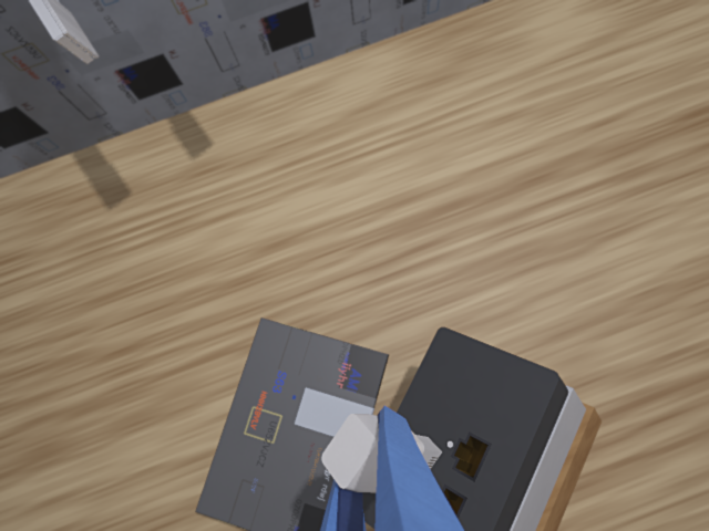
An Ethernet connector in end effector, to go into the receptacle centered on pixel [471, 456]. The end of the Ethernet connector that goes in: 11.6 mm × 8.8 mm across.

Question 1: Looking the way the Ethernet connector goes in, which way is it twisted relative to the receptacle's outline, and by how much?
Clockwise, 15°
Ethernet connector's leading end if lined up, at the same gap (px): (446, 443)
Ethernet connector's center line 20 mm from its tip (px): (386, 455)
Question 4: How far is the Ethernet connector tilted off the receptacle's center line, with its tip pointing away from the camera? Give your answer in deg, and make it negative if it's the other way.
-8
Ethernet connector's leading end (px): (424, 459)
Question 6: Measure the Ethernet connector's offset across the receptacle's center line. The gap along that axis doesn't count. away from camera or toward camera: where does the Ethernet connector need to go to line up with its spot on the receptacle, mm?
toward camera, 4.6 mm
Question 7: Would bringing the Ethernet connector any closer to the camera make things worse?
No
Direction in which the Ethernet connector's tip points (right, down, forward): [0.62, 0.33, 0.71]
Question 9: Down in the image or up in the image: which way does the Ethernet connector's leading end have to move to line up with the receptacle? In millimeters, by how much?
6.9 mm up
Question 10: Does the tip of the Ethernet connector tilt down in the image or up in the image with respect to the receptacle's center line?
Up
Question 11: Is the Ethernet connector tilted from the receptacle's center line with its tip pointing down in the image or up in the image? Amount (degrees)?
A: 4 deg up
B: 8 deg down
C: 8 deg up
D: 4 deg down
C
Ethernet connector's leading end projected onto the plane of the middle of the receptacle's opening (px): (452, 470)
